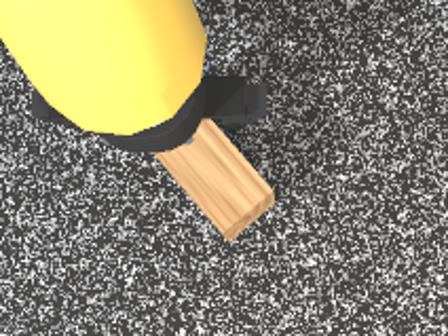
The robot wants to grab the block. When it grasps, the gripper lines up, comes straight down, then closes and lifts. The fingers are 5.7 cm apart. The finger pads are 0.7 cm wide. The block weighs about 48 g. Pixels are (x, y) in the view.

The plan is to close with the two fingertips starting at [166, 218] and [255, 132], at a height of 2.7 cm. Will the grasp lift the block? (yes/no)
yes
